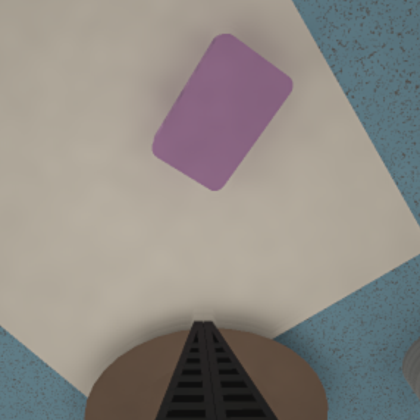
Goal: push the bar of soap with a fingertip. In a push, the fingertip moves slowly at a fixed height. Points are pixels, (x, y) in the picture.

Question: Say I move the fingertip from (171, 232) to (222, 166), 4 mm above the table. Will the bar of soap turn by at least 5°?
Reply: Yes.
